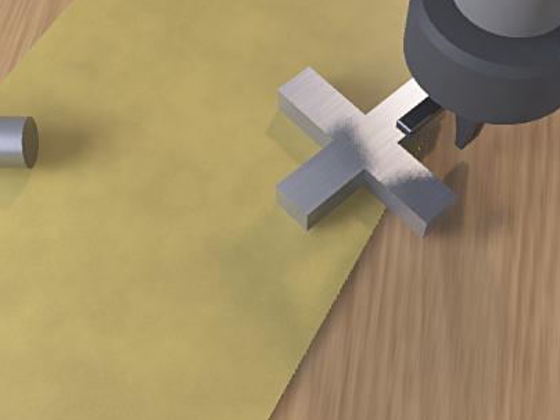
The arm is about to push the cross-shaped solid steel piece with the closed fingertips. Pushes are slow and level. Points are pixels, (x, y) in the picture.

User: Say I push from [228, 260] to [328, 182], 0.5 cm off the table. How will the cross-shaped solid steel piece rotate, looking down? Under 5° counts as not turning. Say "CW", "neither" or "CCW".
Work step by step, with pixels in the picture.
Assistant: In the picture, it goes mostly right.
The center of mass is at [364, 150]. Projected to the push's height, it's at [363, 154].
The push's line passes through the center of mass.
Pushing right, through the center of mass, slides it with almost no turn.
Answer: neither
